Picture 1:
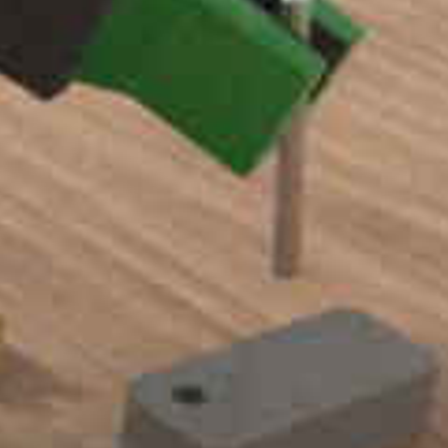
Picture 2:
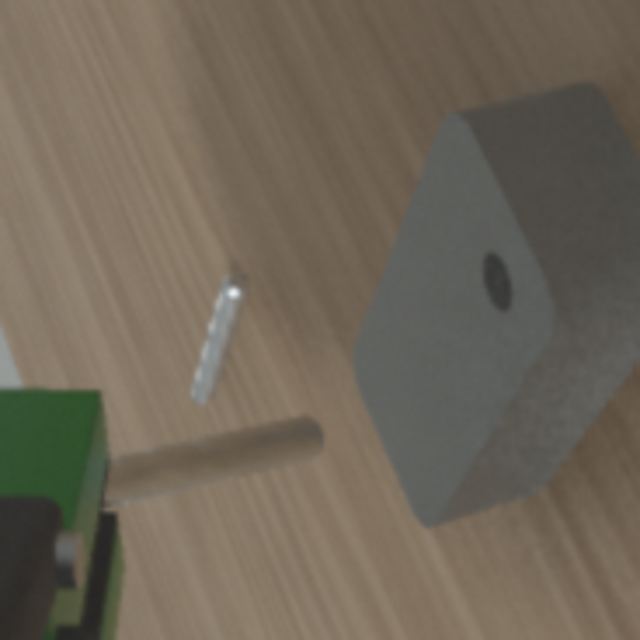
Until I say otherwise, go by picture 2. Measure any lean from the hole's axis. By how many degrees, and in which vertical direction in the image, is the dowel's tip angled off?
4° down
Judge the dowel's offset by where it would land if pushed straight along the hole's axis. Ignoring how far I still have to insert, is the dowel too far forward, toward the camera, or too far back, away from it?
It's too far back.
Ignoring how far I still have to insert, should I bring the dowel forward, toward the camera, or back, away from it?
I should bring it forward.
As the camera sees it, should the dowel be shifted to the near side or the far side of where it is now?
the near side
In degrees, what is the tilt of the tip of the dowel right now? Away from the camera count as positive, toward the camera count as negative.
+8°
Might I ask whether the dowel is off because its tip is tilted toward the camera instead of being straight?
No
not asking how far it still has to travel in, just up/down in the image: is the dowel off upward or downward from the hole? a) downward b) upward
a
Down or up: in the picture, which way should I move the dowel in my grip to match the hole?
up
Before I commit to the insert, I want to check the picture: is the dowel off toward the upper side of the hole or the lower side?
It's off toward the lower side in the picture.
